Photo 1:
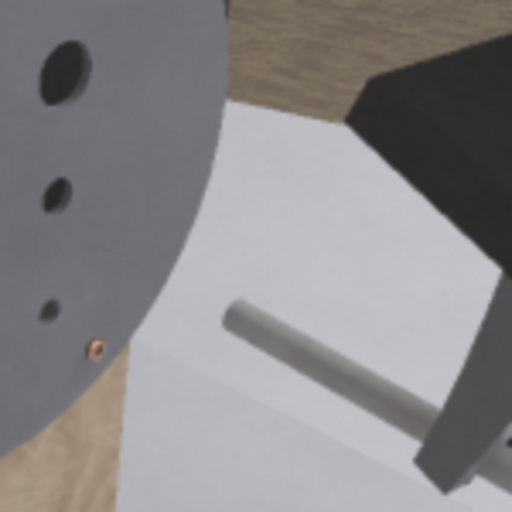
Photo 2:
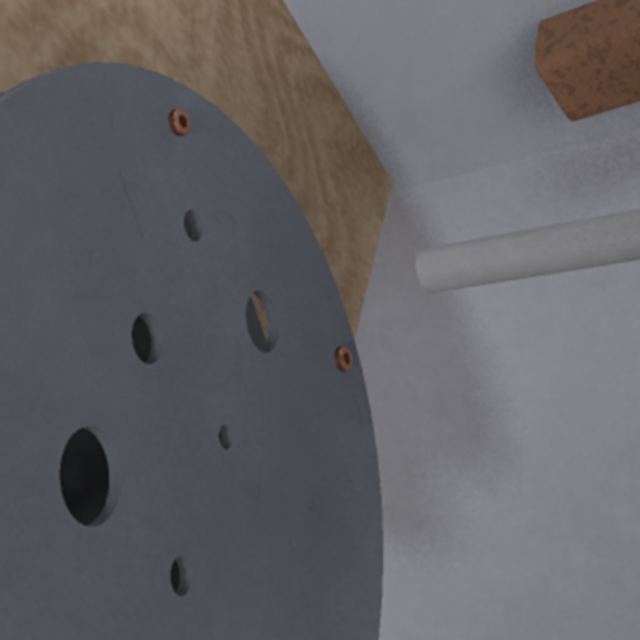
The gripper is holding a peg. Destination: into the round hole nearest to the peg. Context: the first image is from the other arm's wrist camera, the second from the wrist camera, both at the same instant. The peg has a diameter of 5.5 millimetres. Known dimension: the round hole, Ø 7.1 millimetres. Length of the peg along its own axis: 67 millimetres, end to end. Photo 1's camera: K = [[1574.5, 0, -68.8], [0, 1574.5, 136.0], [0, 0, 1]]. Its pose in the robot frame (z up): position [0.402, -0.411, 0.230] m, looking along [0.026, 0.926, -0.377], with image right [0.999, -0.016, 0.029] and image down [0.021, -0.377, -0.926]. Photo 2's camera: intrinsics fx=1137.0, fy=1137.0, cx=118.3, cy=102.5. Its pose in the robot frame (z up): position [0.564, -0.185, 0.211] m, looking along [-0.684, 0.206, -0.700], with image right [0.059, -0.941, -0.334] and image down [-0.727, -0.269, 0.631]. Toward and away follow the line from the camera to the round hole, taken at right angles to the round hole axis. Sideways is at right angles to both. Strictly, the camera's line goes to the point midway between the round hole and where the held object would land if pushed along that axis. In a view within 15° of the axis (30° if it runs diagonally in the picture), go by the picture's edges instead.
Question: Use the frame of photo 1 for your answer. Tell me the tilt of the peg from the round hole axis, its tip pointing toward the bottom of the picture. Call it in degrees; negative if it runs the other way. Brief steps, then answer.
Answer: Tip at (234, 315)
30 mm back along its center line: (394, 405)
If it were straight, that would be at (396, 398)
The difference has a component of 7.2 px toward the bottom of the picture
At about 7.09 px/mm, that's 7.2 / 7.09 = 1.0 mm
Its back end leans asin(1.0 / 30) = 2° that way, so its tip points toward the top of the picture
=> -2
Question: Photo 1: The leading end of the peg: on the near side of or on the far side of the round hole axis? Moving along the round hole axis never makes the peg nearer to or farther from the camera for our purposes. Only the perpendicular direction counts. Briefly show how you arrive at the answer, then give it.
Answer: Photo 1: tip at (234, 315), round hole at (57, 197)
Photo 2: tip at (425, 271), round hole at (147, 338)
Let g be the gap along the axis, d the offset away from photo 1's camera, and s the offset downward in photo 1
s ≈ 4.1 mm
In photo 1 it looks 32.5 mm out along the axis: 0.76 g + 0.65 d - 0.01 s = 32.5
In photo 2 it looks -3.3 mm across the axis (down is positive): -0.98 d - 0.21 s = -3.3
Solving: g = 40.7 mm, d = 2.5 mm
=> Far side
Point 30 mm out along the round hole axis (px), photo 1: (186, 261)
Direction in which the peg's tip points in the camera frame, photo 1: [-0.61, -0.34, 0.71]
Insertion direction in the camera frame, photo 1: [-0.62, -0.31, 0.72]
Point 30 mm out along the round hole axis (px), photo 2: (338, 311)
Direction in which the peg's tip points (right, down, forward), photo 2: [-0.80, 0.25, 0.55]
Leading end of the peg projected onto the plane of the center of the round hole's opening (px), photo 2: (158, 313)
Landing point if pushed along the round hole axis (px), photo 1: (55, 222)
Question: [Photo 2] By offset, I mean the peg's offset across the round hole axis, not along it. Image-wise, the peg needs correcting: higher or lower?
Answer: Lower
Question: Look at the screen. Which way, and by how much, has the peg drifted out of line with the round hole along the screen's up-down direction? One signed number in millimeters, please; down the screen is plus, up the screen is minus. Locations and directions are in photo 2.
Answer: -3.3 mm
